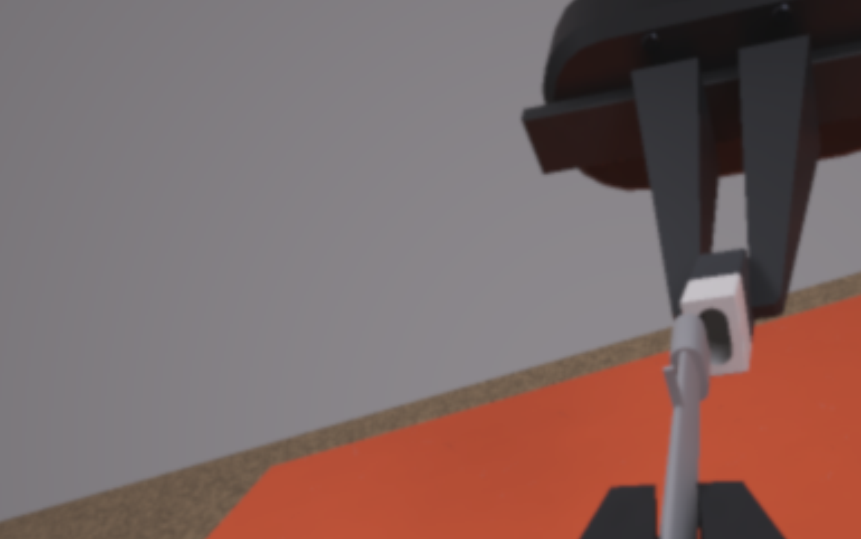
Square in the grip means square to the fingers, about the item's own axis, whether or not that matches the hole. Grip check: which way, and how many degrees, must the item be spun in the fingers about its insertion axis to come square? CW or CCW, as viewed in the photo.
CW 10.9°

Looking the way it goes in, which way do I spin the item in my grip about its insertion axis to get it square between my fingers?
Clockwise

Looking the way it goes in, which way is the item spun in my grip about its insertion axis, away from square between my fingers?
Counterclockwise

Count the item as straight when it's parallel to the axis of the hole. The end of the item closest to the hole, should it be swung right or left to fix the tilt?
It should be swung right.

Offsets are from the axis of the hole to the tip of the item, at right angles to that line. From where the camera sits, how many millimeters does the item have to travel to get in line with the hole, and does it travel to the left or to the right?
4.1 mm, to the right

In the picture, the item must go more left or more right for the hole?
More right

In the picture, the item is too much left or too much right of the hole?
Too much left

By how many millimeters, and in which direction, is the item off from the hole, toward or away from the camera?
1.3 mm away from the camera

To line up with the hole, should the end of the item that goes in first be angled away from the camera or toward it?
away
